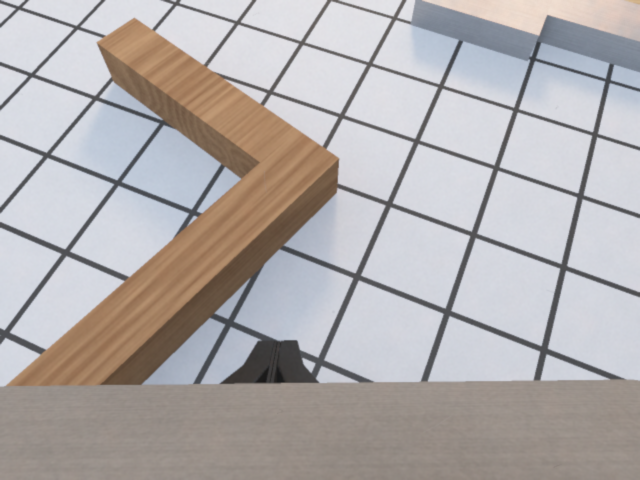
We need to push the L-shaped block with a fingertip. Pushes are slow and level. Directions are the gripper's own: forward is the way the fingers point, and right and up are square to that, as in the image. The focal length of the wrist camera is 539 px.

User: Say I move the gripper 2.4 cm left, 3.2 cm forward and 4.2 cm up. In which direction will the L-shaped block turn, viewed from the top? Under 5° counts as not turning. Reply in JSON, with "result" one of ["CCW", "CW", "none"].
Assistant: {"result": "none"}
